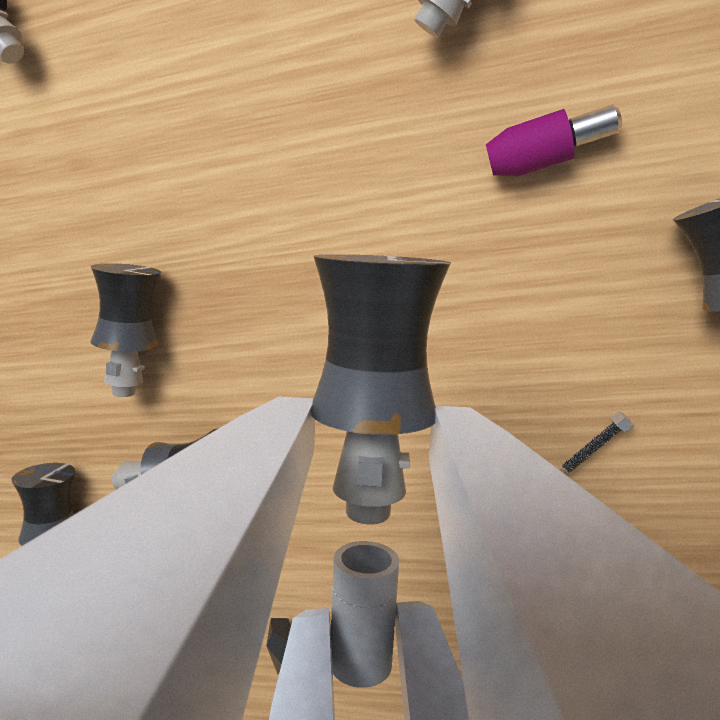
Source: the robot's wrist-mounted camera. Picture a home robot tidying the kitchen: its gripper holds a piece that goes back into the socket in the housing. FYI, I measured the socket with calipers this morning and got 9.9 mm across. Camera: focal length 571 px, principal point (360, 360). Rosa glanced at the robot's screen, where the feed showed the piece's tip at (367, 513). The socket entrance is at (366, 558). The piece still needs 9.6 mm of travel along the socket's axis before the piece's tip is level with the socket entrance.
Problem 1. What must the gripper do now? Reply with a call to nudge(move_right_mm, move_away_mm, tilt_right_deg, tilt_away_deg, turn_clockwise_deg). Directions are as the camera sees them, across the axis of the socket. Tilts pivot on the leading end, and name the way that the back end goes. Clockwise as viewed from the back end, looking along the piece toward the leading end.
nudge(0.2, 0.0, 0, 0, 0)
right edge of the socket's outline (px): (391, 560)
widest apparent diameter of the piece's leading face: 43 px
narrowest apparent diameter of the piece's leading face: 21 px
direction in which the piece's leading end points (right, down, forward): [-0.05, 0.97, 0.23]
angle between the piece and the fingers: 90.0 degrees
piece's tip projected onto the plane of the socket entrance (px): (365, 558)
